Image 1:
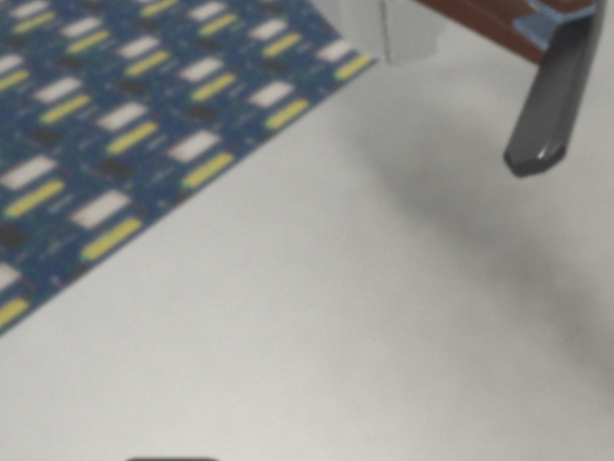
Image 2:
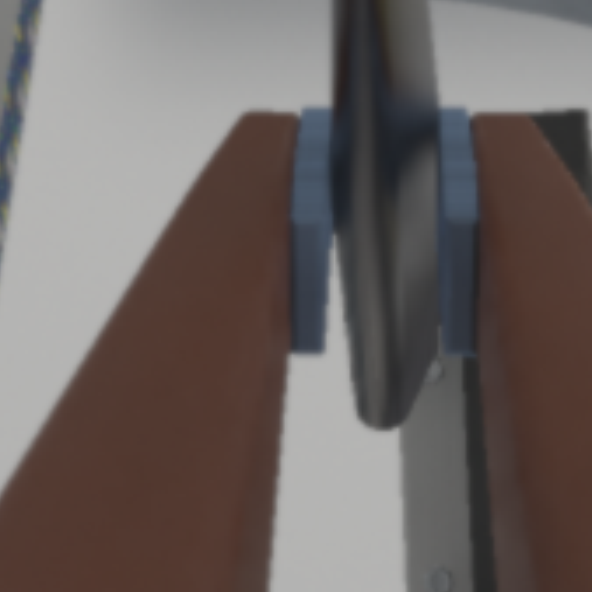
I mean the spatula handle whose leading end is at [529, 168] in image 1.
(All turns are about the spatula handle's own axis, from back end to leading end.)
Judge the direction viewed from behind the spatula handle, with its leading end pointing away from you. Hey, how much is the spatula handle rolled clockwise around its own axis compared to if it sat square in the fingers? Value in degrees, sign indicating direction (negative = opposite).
24
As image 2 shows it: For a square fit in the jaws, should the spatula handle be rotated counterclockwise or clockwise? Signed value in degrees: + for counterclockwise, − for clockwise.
24
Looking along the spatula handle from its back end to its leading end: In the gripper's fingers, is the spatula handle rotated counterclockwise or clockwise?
clockwise
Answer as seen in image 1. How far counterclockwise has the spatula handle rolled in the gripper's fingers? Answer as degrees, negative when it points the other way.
24
